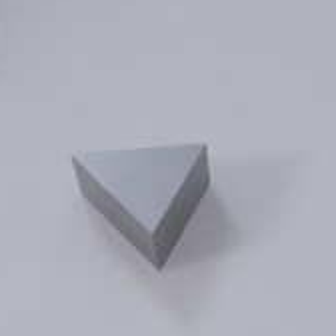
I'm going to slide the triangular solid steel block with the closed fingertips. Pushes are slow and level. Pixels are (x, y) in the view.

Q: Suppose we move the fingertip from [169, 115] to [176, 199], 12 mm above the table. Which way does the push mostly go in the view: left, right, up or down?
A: down

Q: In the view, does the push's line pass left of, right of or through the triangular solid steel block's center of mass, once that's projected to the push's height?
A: Right of it

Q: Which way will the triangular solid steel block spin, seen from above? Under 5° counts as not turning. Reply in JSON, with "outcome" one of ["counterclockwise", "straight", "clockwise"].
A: {"outcome": "clockwise"}
